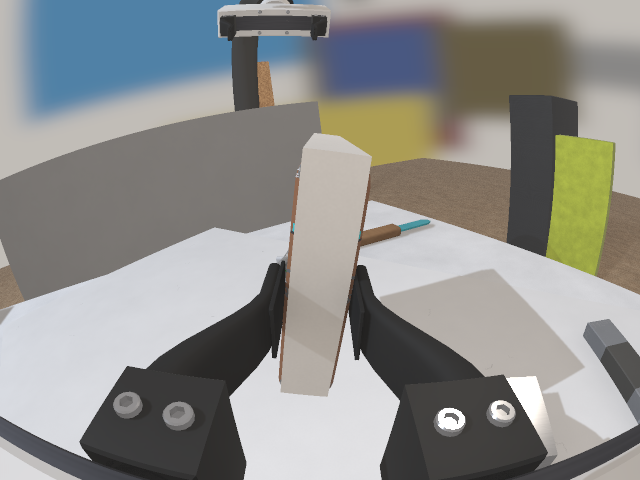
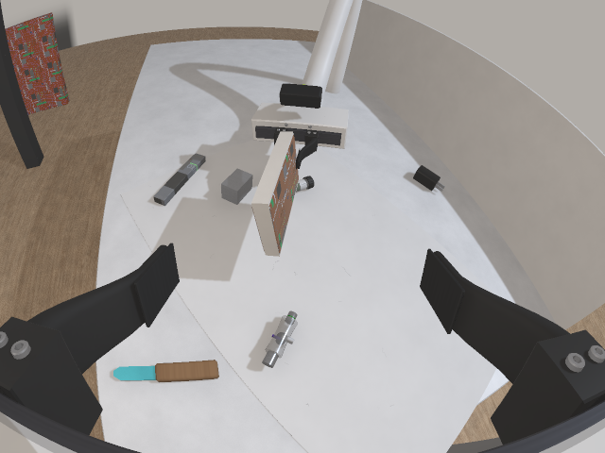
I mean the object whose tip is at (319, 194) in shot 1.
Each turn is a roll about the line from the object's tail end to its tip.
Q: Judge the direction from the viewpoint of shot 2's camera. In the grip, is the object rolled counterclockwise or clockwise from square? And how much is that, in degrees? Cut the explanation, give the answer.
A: Counterclockwise, 6°

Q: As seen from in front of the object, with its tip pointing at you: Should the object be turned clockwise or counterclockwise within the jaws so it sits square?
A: Clockwise
